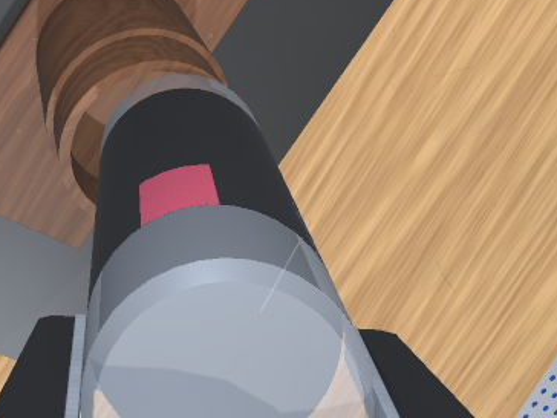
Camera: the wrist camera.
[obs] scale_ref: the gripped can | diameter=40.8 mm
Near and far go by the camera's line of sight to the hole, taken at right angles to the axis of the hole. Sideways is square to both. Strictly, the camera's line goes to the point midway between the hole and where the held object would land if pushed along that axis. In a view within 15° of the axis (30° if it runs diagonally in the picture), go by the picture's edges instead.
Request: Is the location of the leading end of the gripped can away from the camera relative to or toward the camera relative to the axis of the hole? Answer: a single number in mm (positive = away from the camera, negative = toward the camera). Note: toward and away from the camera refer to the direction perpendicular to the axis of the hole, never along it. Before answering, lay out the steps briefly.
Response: Leading end at [181, 151], hole at [152, 146]
Gap along the axis ≈ 9.9 mm
Pushed straight in, it lands at [171, 129]
Its miss has a component of 7.7 px toward the camera
Scale that way ≈ 3.25 px/mm
Offset = 7.7 / 3.25 = 2.4 mm
Answer: -2.4

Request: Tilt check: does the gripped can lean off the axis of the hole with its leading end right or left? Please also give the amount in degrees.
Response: 6° right

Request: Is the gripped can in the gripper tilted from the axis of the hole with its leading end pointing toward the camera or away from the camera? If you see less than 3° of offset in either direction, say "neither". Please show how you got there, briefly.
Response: Leading end at [181, 151]
50 mm back along its center line: [203, 271]
If it were straight, that would be at [255, 314]
The difference has a component of 53.4 px toward the camera
At about 4.38 px/mm, that's 53.4 / 4.38 = 12.2 mm
Its back end leans asin(12.2 / 50) = 14° that way, so its leading end points away from the camera
Answer: Away
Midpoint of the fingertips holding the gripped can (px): [215, 336]
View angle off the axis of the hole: 36°
